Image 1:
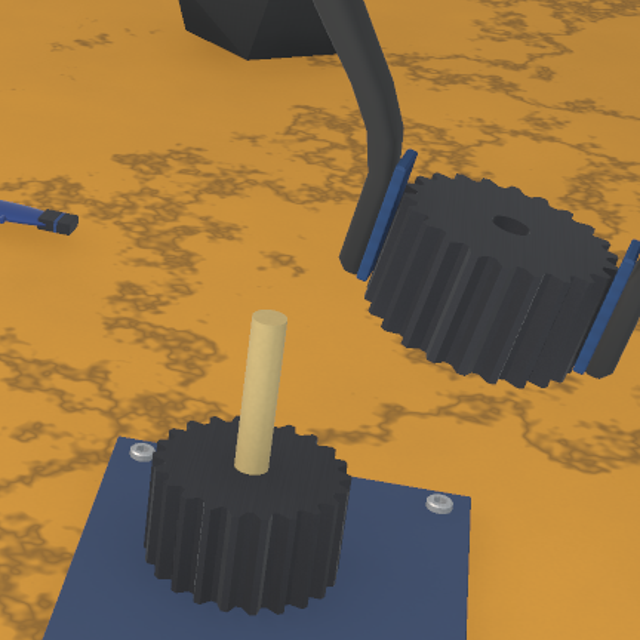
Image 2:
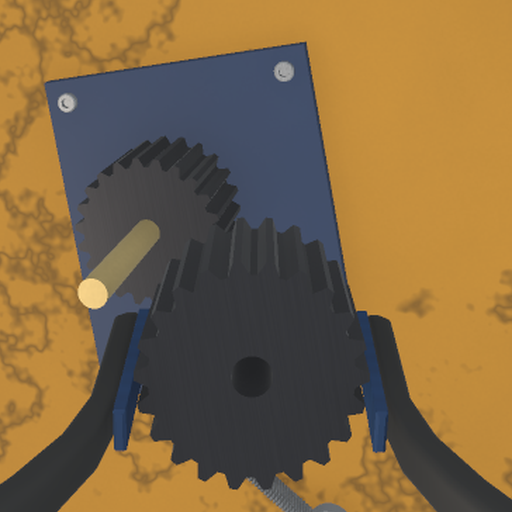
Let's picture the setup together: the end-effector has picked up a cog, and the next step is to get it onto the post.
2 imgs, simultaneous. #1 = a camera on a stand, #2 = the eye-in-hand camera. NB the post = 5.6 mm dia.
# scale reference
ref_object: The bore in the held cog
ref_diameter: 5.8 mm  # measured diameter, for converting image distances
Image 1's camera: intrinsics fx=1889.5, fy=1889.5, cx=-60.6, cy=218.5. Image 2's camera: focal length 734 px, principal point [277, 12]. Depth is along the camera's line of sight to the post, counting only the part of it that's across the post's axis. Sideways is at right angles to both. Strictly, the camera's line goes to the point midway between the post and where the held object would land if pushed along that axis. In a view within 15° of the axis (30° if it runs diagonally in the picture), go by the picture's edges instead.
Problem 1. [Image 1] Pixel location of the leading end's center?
[467, 328]
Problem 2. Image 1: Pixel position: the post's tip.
[269, 317]
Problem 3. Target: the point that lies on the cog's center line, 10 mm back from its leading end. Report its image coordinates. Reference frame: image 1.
[491, 272]
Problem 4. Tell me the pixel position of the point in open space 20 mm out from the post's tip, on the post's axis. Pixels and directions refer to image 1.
[284, 202]
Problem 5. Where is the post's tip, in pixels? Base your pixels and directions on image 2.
[92, 293]
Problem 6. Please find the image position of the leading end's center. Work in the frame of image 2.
[253, 315]
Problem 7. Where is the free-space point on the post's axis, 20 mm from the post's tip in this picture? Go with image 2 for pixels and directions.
[36, 356]
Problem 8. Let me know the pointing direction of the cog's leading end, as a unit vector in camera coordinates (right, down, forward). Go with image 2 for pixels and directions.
[-0.02, -0.06, 1.00]
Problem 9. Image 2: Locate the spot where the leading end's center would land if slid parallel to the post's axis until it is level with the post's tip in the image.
[259, 299]
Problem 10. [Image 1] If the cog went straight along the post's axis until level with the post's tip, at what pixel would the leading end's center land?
[462, 358]
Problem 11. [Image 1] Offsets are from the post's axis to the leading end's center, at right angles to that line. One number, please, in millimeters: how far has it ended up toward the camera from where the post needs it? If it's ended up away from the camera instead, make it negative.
+4 mm
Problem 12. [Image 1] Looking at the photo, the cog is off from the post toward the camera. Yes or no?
Yes
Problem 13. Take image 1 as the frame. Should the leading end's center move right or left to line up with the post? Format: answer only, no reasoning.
left
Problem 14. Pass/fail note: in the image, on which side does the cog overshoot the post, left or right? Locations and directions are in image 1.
Right
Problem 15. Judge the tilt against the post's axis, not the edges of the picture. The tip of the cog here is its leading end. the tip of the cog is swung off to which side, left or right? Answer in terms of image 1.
left
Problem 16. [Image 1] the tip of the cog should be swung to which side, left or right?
right
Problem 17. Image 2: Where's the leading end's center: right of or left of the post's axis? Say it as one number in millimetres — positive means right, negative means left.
25
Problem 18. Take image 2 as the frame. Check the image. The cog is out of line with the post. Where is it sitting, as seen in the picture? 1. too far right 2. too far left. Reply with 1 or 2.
1
